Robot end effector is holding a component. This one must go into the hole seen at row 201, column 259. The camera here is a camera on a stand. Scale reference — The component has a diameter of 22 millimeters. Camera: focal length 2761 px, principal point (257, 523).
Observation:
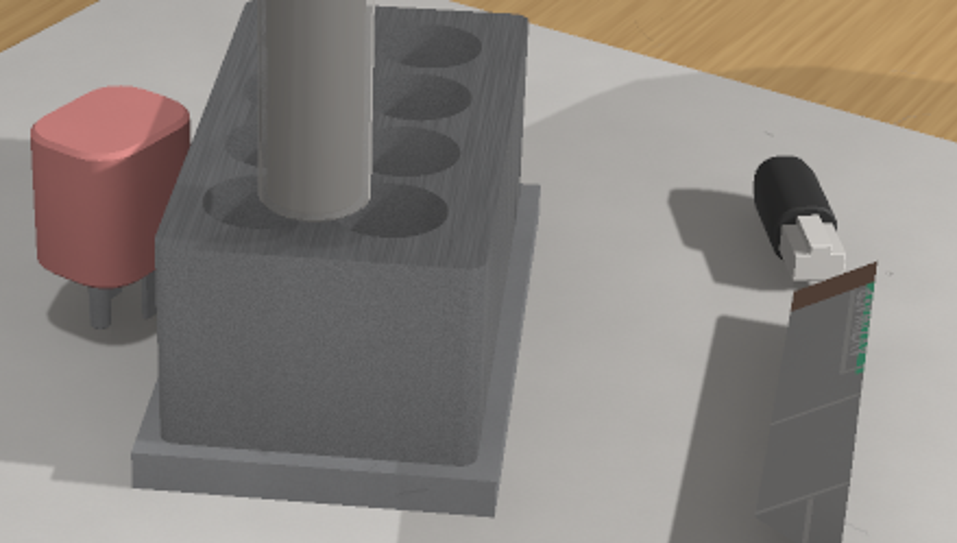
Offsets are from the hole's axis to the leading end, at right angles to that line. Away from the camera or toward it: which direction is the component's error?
Toward the camera.

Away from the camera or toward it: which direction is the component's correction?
Away from the camera.

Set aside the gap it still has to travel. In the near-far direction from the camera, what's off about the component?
It's too near the camera.

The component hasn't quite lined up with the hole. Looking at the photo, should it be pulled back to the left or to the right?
It should be pulled back to the left.

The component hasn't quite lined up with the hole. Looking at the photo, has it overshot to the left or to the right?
It has overshot to the right.
